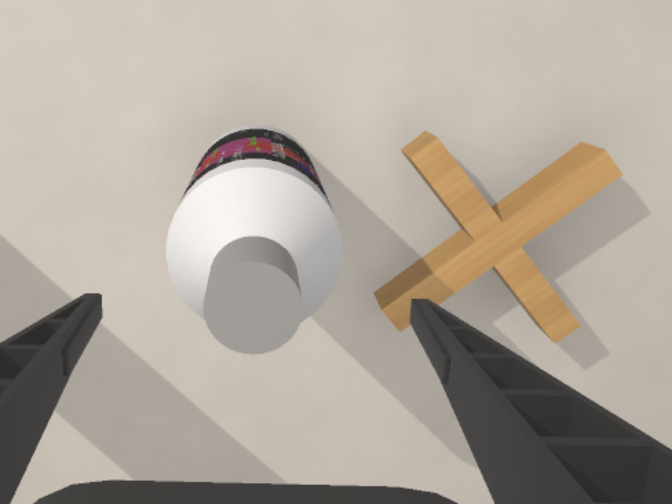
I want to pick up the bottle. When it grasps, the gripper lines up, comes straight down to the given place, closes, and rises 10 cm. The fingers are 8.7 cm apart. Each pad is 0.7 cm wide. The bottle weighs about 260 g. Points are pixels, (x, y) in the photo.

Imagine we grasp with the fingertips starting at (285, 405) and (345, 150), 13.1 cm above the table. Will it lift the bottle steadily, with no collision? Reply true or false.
false
